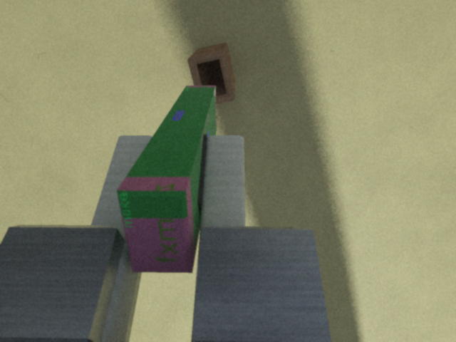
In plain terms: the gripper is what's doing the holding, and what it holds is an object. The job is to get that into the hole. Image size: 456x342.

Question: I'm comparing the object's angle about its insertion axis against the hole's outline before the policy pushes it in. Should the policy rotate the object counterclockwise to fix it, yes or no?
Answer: Yes.

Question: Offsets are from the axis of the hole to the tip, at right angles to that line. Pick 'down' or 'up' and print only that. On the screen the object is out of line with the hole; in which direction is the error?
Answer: down
